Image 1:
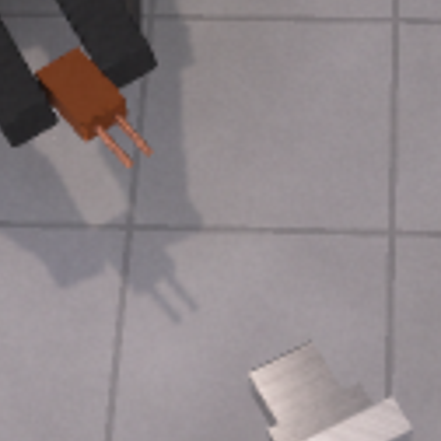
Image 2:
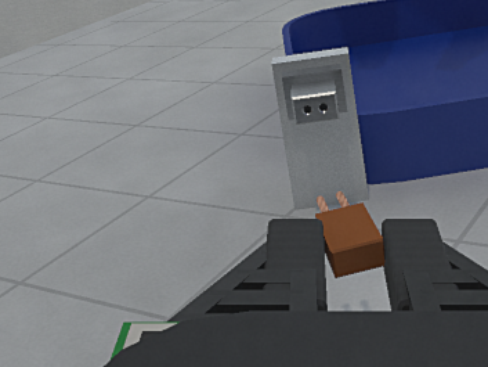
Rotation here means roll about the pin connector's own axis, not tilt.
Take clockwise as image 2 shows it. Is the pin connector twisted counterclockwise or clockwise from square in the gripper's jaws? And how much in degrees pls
10° counterclockwise
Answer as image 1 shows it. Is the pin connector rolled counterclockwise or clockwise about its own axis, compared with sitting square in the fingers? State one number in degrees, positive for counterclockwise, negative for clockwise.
-10
